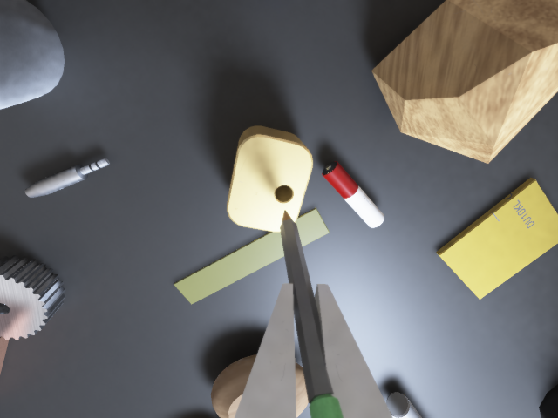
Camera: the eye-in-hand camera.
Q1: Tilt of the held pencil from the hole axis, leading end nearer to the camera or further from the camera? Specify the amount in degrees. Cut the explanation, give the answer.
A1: 10° nearer
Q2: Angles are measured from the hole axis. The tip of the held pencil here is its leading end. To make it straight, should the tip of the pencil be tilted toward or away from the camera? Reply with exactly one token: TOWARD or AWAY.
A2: AWAY
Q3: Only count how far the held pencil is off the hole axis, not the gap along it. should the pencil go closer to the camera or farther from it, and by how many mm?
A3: closer to the camera, 7 mm
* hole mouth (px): [283, 194]
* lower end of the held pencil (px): [285, 210]
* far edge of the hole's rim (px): [286, 201]
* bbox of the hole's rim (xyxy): [275, 185, 292, 202]
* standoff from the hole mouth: 0.2 cm
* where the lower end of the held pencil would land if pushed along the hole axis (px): [284, 208]
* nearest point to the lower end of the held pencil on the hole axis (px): [284, 195]
